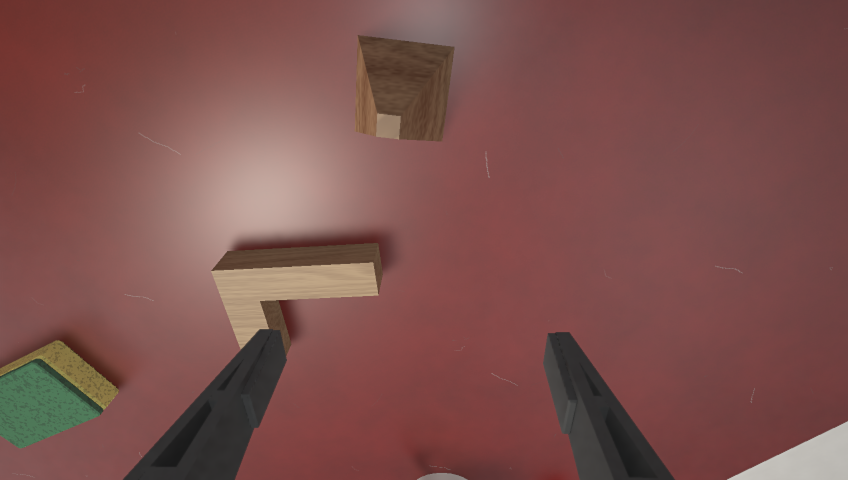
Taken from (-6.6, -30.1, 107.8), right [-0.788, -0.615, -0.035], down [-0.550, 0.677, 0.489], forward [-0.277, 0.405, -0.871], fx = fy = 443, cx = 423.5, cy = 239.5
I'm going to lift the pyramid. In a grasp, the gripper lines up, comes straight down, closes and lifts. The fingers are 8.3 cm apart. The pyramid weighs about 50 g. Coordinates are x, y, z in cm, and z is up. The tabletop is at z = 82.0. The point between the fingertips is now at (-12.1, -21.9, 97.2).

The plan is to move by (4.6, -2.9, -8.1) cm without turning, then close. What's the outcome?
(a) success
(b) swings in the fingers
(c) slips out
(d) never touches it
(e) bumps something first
a

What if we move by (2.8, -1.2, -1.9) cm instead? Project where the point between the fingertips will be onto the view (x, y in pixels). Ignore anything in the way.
(371, 242)

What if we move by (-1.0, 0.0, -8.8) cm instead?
(438, 231)

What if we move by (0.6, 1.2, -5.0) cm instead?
(391, 274)

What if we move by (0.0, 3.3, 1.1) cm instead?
(349, 428)

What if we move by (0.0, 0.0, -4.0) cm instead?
(418, 276)

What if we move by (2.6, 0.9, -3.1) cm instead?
(345, 268)

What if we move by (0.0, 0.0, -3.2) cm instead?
(417, 287)
